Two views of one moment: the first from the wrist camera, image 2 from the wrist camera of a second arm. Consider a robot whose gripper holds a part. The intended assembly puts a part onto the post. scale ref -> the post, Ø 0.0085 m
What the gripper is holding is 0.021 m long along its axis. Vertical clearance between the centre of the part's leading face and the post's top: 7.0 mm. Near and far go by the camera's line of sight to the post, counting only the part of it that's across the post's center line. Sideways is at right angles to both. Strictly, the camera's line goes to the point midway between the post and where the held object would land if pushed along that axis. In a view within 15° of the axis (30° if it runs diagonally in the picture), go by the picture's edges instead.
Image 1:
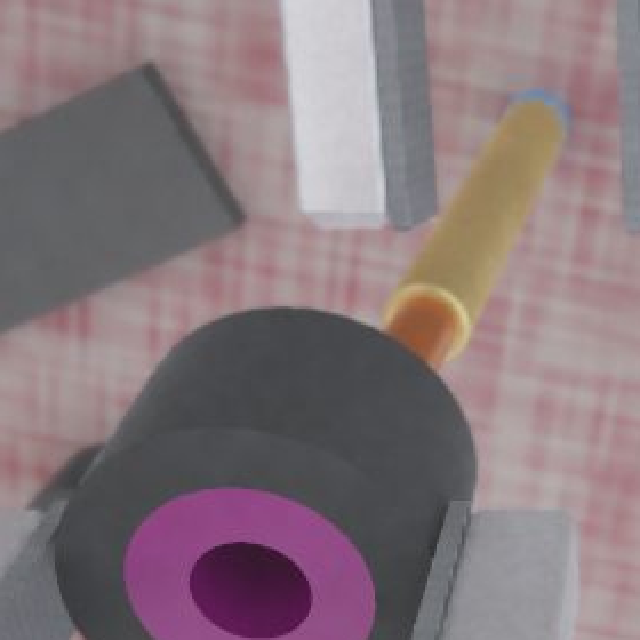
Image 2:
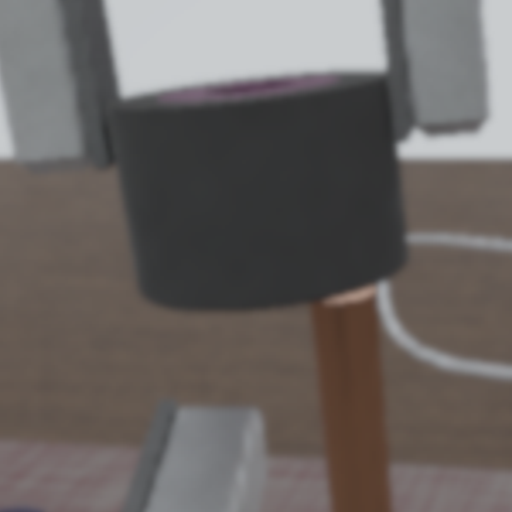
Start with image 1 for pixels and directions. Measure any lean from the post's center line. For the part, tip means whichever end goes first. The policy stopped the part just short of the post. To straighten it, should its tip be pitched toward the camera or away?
Its tip should be pitched away from the camera.
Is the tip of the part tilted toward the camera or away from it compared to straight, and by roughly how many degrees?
Toward the camera, 2°
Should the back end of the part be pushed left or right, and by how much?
Left, 4°
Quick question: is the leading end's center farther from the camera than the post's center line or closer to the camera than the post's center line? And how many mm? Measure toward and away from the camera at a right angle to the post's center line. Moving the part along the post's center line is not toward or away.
Closer, 16 mm
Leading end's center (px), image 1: (311, 453)
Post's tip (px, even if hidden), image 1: (298, 555)
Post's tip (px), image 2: (342, 290)
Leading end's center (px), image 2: (276, 276)
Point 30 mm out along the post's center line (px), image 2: (320, 45)
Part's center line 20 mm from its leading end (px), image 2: (250, 95)
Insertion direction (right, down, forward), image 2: [0.05, 0.92, 0.38]
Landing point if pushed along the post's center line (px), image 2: (282, 335)
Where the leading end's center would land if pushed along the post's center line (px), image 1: (332, 418)
